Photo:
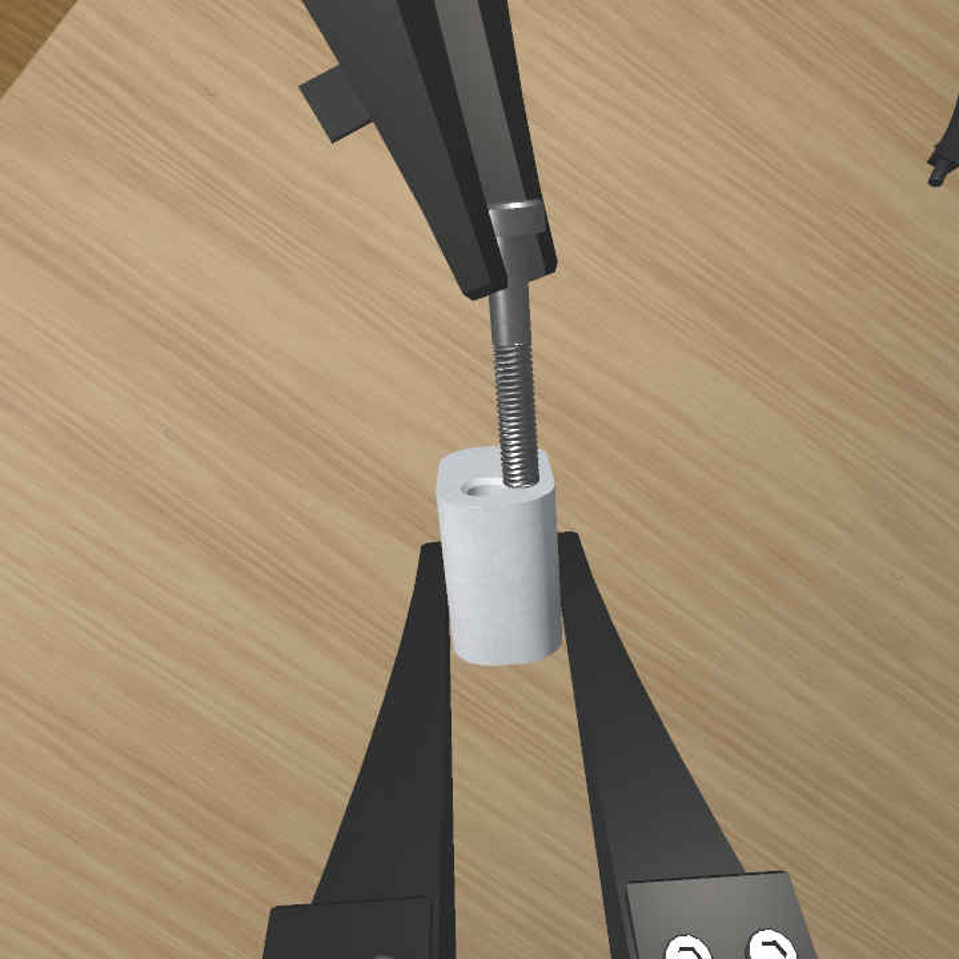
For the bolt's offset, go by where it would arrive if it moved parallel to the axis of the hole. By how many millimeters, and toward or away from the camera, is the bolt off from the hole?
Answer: 3.6 mm toward the camera.

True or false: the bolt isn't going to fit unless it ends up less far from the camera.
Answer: False

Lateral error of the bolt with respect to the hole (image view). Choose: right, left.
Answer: Right
